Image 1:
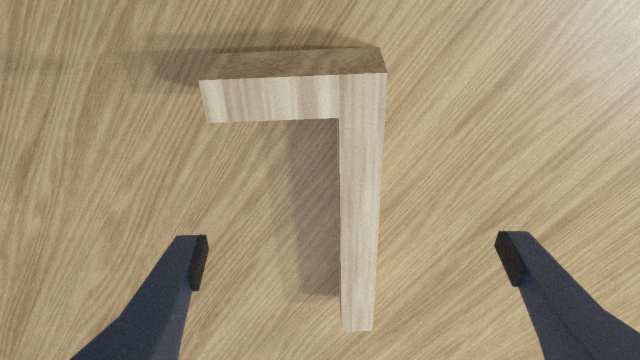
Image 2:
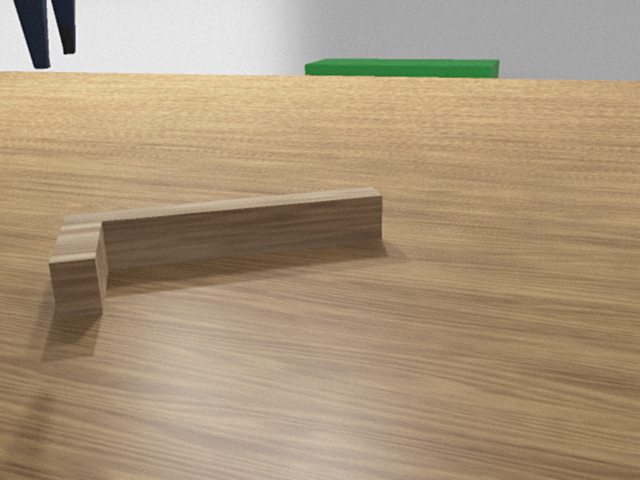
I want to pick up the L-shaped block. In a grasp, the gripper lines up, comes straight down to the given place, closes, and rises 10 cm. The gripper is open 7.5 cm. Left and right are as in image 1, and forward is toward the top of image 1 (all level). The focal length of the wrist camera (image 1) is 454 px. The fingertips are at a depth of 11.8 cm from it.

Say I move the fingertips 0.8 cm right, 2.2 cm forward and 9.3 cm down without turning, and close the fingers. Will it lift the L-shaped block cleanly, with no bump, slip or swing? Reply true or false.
false

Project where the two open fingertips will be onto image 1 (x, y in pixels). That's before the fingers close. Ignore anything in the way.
[262, 30] and [452, 29]

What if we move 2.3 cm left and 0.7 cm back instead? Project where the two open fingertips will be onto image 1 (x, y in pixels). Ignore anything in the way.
[125, 261] and [404, 257]

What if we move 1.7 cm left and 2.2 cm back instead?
[159, 296] and [418, 292]

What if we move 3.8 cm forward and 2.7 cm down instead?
[204, 60] and [496, 58]
